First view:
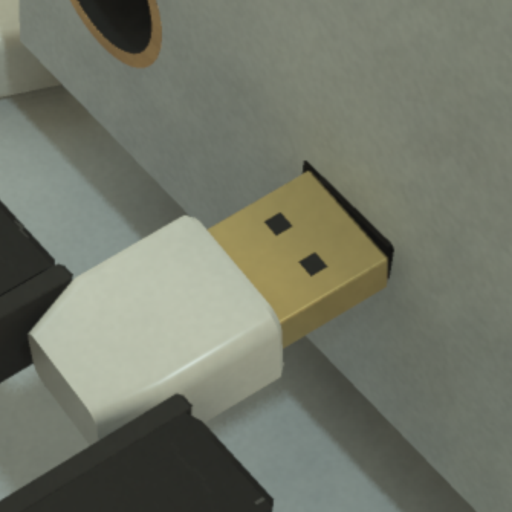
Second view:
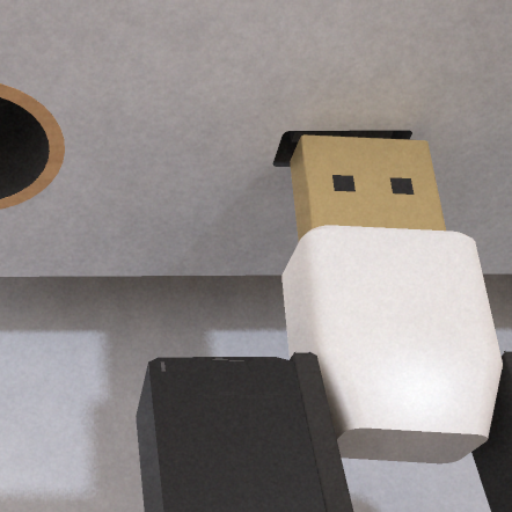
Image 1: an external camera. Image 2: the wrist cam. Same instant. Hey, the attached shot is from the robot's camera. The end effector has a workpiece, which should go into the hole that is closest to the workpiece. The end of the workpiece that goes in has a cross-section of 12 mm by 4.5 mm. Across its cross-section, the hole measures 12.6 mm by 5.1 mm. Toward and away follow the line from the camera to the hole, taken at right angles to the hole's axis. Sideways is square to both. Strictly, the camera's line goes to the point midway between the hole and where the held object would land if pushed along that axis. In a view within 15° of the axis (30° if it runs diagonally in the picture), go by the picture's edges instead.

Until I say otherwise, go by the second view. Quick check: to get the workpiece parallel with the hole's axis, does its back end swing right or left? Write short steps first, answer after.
Tip at (356, 150)
20 mm back along its center line: (385, 335)
If it were straight, that would be at (411, 323)
The difference has a component of 28.3 px left
At about 12.66 px/mm, that's 28.3 / 12.66 = 2.2 mm
Its back end leans asin(2.2 / 20) = 6° that way, so its tip points right
So: right

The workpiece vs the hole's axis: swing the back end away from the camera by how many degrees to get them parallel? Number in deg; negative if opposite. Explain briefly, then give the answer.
If it were straight, the workpiece would be seen about 50° from end-on
It's seen about 54° from end-on
Its back end leans 54 - 50 = 4° farther from the camera, so its tip points closer to the camera
So: -4
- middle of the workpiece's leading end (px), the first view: (348, 227)
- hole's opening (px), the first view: (346, 219)
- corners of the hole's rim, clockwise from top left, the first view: (303, 157), (394, 246), (389, 281), (299, 193)
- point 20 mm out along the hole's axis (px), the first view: (168, 325)
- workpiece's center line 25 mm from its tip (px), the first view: (112, 366)
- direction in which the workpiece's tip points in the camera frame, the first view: [0.84, -0.49, 0.24]
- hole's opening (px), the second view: (341, 149)
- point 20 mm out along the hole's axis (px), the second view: (392, 319)
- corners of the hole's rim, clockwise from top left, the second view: (283, 130), (414, 130), (395, 166), (271, 167)
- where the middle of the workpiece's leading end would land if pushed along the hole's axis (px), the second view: (355, 144)
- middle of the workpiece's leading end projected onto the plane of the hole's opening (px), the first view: (355, 223)
